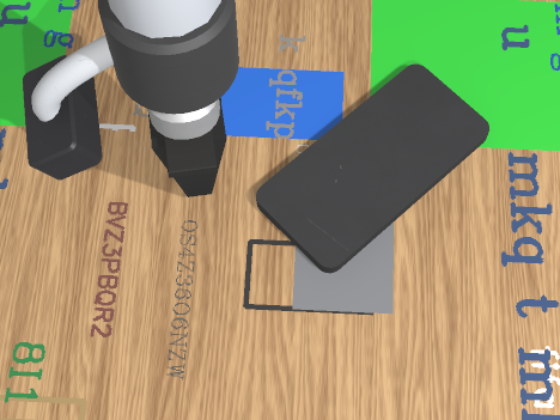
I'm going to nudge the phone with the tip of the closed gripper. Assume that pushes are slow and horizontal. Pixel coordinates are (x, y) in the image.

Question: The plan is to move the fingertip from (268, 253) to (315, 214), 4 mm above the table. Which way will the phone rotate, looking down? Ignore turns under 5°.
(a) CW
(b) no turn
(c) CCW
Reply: b
